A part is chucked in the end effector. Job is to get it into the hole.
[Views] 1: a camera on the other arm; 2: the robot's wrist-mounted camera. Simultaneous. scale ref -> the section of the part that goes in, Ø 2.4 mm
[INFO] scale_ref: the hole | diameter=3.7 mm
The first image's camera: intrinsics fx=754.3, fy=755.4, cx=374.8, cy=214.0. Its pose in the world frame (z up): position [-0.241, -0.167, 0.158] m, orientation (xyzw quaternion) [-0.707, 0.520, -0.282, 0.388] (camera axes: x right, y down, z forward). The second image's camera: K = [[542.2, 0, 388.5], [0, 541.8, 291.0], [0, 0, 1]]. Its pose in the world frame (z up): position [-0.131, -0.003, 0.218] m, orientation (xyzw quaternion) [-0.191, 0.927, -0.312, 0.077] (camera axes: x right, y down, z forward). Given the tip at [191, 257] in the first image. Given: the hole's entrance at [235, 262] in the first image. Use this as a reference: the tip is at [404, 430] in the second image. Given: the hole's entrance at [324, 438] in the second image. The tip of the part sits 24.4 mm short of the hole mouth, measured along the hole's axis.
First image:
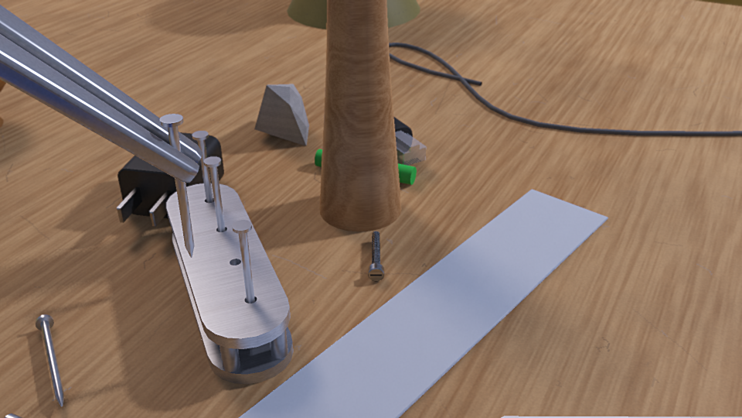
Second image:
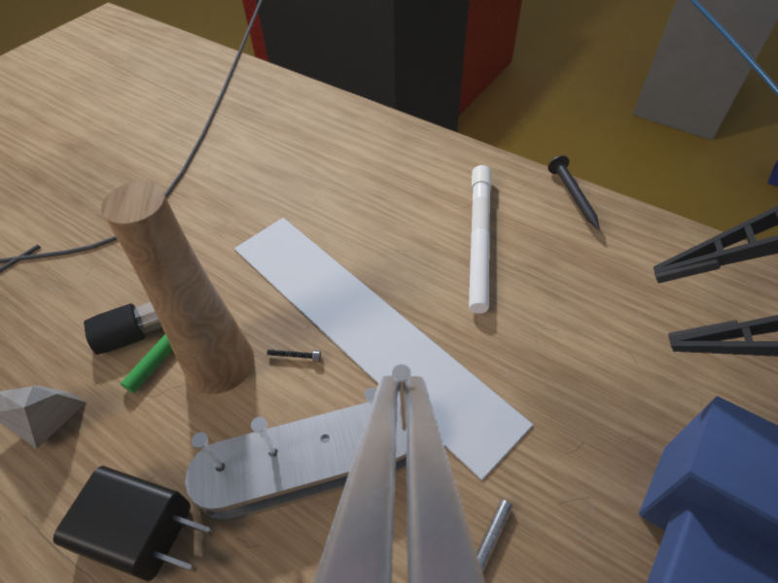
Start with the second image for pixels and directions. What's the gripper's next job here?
Move the part 28.6 mm to the left and 12.7 mm further from the camera. Then slide it straight in.
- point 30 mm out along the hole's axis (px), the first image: [224, 179]
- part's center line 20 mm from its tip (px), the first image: [181, 191]
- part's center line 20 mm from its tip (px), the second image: [402, 404]
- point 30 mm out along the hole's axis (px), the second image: [314, 404]
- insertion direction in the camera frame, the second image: [0.02, 0.61, 0.79]
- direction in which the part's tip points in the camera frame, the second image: [0.04, 0.62, 0.78]
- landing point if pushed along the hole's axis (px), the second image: [404, 456]
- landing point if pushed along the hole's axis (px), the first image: [203, 327]
